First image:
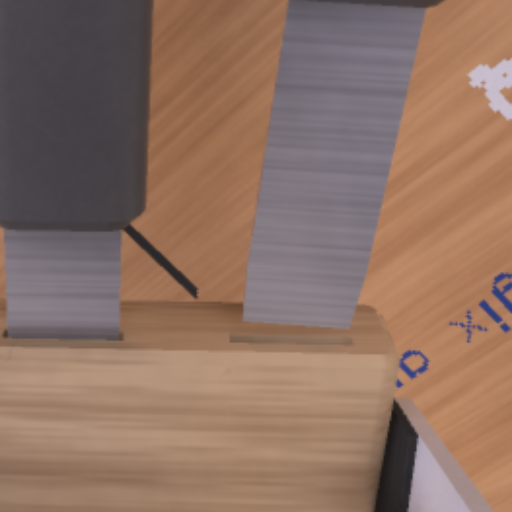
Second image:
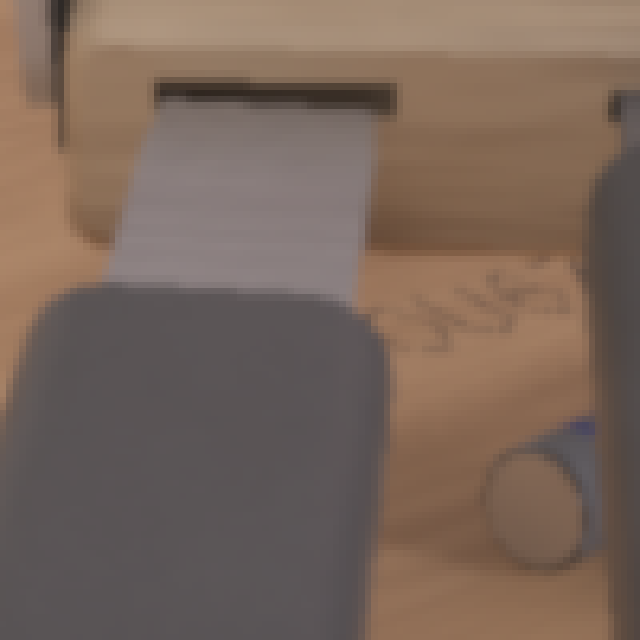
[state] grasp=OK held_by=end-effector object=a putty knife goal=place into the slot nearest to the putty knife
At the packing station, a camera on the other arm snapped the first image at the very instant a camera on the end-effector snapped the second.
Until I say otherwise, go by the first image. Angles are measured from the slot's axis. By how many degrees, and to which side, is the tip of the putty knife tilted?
4° to the left
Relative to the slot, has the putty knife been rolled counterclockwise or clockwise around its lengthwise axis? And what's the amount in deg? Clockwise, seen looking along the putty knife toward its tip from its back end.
Clockwise, 1 deg
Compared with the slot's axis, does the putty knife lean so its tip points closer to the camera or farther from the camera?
Farther
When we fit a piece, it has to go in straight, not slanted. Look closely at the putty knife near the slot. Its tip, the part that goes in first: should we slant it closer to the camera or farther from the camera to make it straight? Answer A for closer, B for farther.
A
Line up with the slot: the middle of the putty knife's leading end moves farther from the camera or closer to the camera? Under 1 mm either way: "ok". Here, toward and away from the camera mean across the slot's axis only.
ok
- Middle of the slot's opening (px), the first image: (290, 339)
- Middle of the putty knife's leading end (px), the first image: (295, 323)
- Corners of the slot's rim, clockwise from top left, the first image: (228, 334), (351, 336), (354, 345), (230, 342)
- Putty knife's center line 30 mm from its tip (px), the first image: (340, 90)
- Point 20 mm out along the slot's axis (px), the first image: (307, 189)
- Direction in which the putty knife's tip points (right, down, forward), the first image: [-0.04, 0.80, 0.59]
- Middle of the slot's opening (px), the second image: (274, 98)
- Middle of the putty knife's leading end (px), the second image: (268, 109)
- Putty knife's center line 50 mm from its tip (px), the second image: (192, 464)
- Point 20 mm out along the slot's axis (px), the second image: (265, 243)
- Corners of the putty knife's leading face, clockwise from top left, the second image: (164, 99), (373, 110), (373, 118), (163, 107)
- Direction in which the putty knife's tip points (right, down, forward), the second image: [0.13, -0.53, 0.84]
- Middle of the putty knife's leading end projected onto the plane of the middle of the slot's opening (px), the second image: (269, 92)
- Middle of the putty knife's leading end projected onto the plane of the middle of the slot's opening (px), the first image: (293, 341)
